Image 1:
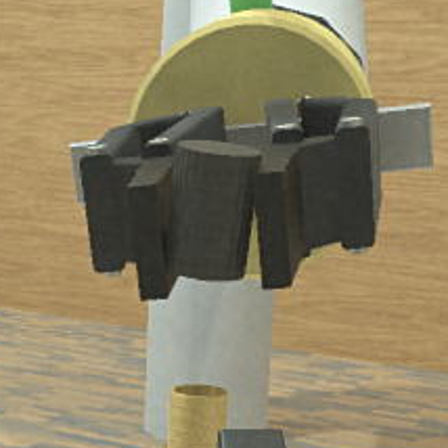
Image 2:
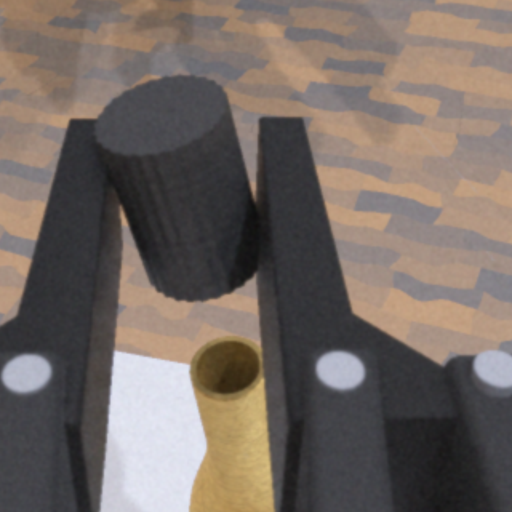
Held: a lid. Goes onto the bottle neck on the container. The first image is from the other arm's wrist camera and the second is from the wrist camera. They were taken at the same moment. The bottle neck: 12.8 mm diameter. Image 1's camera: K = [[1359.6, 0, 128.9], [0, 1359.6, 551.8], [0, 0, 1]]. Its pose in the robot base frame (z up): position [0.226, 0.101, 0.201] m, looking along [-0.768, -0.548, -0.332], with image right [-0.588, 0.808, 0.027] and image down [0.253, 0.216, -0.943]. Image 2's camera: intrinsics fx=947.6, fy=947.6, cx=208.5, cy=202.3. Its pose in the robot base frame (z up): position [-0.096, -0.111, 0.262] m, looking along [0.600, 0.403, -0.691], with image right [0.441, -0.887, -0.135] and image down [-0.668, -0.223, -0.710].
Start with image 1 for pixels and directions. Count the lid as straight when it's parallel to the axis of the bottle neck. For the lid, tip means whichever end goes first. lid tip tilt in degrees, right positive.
-5

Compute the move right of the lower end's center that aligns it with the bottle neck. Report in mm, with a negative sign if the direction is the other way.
0

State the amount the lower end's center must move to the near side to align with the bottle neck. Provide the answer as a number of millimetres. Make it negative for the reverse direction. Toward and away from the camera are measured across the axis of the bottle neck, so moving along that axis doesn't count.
0

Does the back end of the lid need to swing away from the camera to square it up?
Yes
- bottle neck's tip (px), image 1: (198, 390)
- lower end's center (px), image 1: (204, 270)
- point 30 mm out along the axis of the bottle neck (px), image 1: (205, 251)
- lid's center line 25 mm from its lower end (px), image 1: (219, 150)
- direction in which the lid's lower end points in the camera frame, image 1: [-0.10, 0.90, 0.43]
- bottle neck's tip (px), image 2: (227, 366)
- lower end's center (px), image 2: (205, 258)
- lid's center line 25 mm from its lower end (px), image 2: (161, 116)
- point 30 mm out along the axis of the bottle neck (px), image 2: (201, 240)
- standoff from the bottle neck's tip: 26 mm
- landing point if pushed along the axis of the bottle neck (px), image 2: (227, 365)
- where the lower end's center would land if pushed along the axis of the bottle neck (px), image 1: (198, 390)
